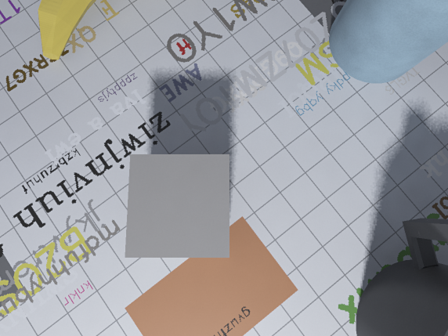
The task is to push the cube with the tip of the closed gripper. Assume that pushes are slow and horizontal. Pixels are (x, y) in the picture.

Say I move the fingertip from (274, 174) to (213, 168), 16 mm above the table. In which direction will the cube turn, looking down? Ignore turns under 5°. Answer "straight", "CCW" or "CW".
CCW

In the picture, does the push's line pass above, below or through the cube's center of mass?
Above it

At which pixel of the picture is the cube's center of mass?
(184, 205)

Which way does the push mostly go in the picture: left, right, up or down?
left
